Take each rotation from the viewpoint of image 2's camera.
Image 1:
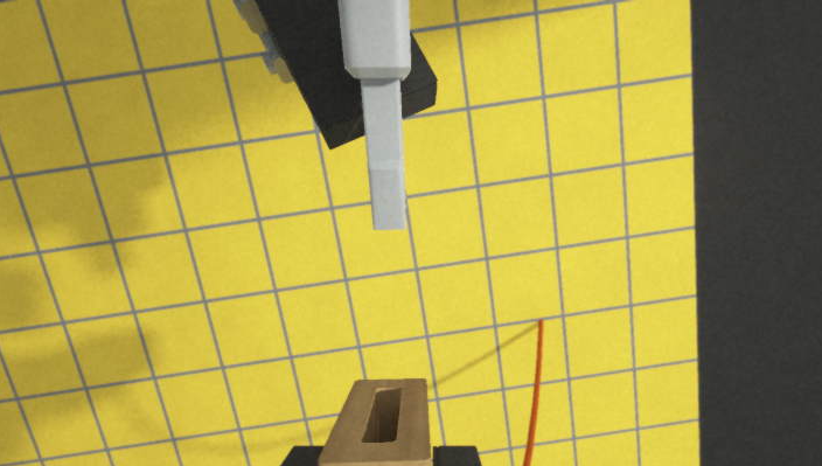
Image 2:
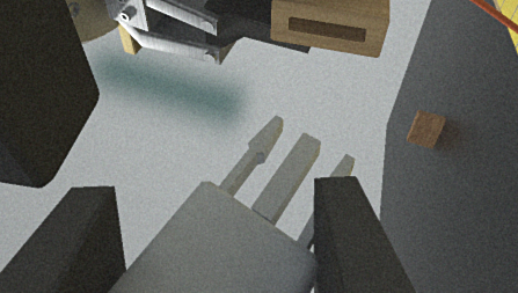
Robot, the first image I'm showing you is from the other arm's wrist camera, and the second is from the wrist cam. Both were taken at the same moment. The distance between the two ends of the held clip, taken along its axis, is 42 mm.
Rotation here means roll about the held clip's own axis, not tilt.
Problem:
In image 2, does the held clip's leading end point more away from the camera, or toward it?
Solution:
away
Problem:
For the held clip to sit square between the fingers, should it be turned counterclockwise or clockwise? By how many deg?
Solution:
counterclockwise, 1 degree
